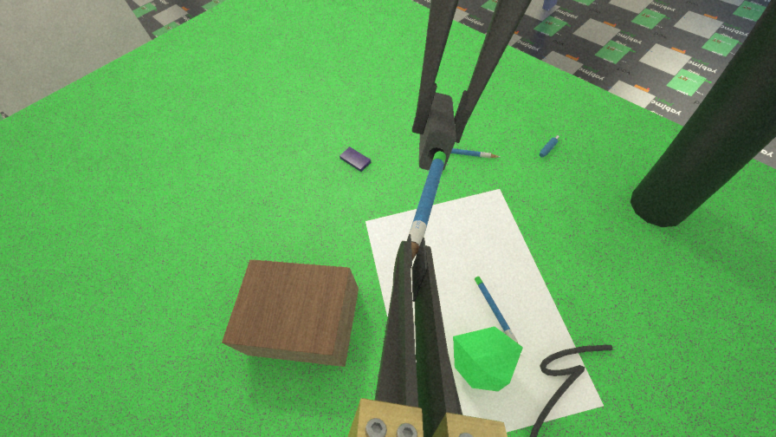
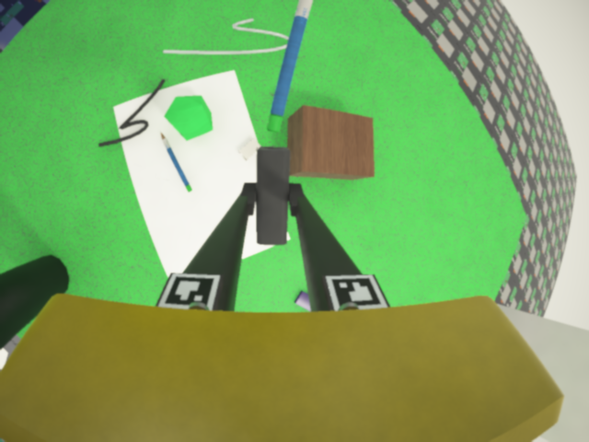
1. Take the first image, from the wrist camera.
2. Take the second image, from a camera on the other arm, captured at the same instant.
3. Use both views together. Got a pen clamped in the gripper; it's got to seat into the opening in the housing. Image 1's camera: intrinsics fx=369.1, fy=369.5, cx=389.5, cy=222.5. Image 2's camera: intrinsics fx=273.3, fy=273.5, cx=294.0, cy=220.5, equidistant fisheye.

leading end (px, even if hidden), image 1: [440, 156]
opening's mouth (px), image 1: [436, 154]
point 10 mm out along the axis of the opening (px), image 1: [436, 162]
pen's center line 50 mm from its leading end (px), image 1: [427, 198]
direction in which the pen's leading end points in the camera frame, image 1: [0.25, -0.63, 0.73]
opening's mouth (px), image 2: [273, 148]
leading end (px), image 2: [272, 131]
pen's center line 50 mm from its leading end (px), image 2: [291, 55]
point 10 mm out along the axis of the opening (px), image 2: [273, 132]
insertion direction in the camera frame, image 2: [-0.04, 0.94, 0.32]
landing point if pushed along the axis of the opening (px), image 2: [272, 148]
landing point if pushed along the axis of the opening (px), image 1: [440, 147]
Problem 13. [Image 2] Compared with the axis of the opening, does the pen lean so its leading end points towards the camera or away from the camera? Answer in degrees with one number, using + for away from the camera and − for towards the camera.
1
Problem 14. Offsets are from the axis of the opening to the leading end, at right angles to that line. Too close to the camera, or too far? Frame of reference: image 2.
Too close.
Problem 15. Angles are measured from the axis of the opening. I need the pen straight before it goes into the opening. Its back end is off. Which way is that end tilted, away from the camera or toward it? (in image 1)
Toward the camera.
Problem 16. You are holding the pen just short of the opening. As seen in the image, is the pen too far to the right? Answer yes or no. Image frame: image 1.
Yes
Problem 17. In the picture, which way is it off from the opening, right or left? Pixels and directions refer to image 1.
right
